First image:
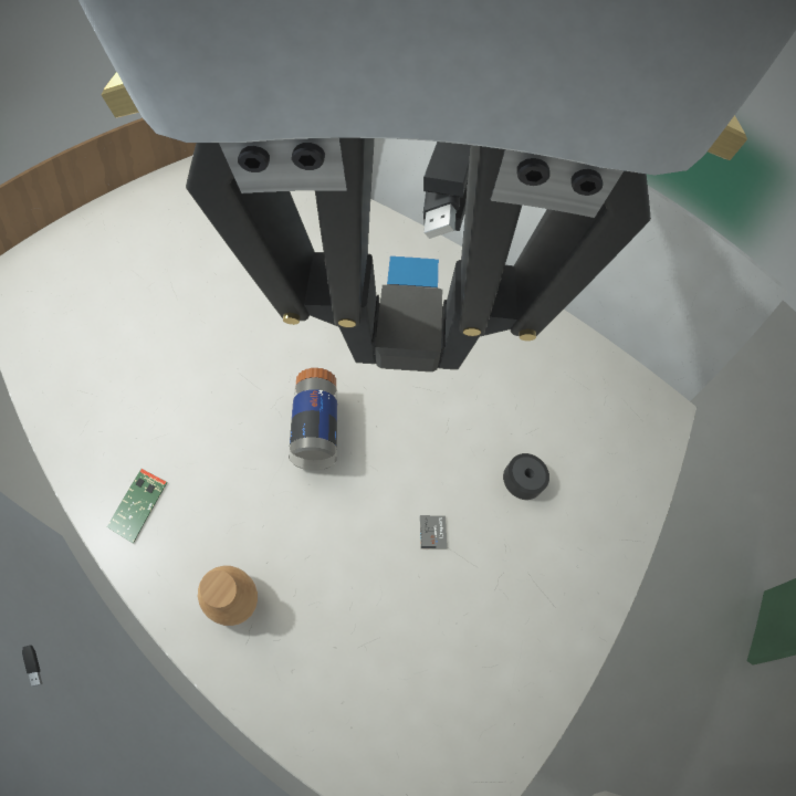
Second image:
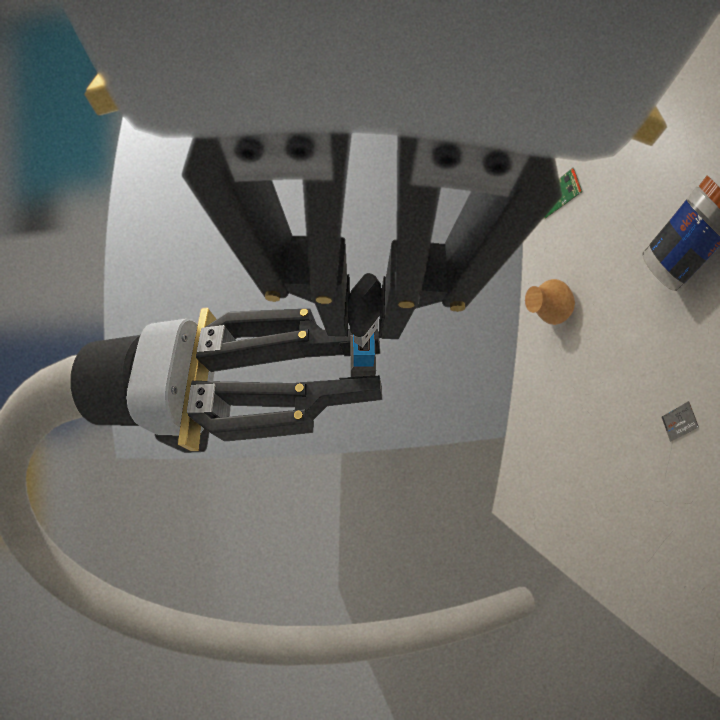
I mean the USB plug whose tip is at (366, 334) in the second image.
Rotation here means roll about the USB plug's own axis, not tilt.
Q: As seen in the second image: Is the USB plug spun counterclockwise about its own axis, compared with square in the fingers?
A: no

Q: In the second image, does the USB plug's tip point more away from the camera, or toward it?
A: away

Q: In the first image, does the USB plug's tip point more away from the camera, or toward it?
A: toward
